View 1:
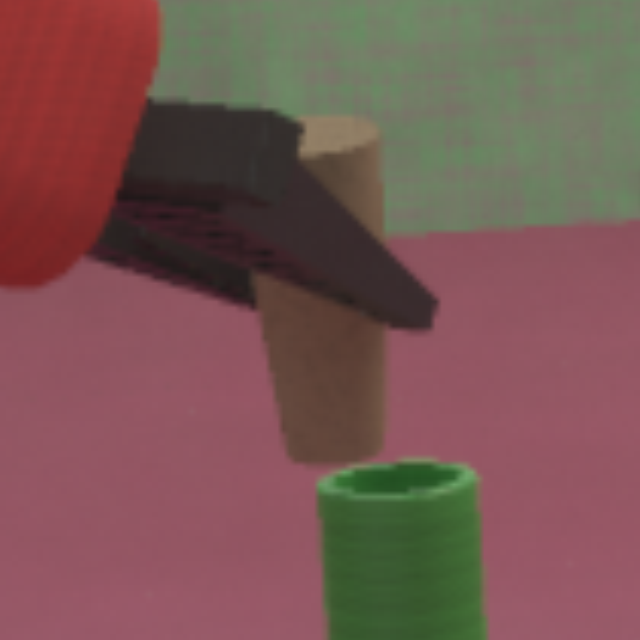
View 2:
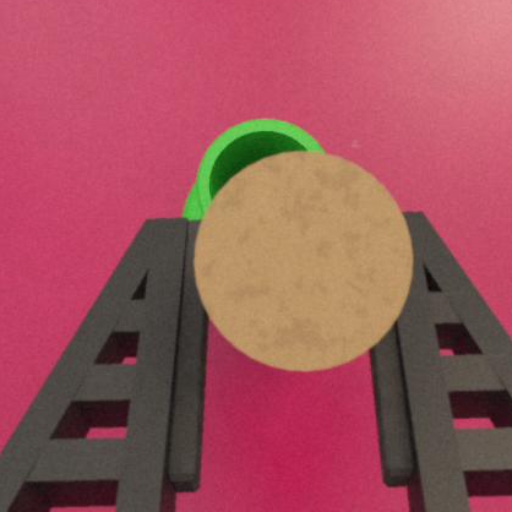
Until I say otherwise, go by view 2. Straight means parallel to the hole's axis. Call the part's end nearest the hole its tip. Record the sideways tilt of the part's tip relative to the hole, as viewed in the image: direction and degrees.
Left, 5°
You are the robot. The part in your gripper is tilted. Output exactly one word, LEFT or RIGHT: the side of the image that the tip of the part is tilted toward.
LEFT
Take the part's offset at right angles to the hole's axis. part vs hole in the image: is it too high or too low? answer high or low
low
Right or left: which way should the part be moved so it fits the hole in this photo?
left
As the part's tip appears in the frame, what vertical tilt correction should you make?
Tip tilted down
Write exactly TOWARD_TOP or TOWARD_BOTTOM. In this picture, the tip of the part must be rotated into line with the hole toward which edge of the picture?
TOWARD_BOTTOM
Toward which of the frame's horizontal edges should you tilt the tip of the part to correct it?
Toward the bottom edge
